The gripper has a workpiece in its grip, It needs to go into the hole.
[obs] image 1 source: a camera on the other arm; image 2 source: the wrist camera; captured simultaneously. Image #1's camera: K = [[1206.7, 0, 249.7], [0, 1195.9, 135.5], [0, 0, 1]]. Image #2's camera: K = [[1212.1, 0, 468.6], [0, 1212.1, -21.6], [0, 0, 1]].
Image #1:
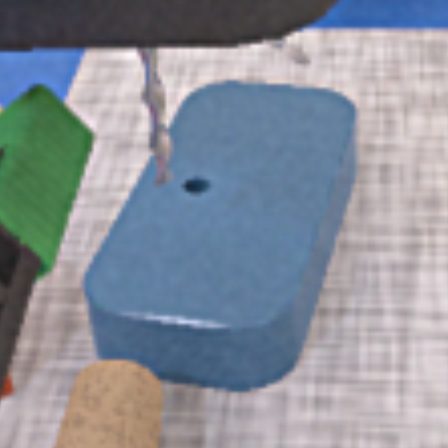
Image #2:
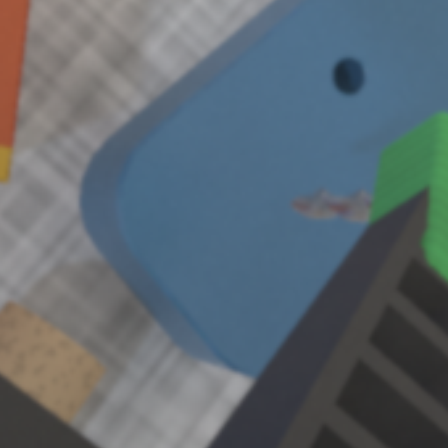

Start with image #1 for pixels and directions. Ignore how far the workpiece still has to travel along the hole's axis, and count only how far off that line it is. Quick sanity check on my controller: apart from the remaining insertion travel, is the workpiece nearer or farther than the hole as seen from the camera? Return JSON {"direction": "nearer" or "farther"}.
{"direction": "nearer"}
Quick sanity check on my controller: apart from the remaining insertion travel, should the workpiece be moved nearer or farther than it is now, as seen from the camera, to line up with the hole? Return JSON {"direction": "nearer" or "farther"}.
{"direction": "farther"}
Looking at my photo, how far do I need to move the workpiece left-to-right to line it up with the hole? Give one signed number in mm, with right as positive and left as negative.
+6.6 mm
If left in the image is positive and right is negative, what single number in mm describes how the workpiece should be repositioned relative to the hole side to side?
-6.6 mm
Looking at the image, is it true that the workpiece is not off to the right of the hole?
Yes
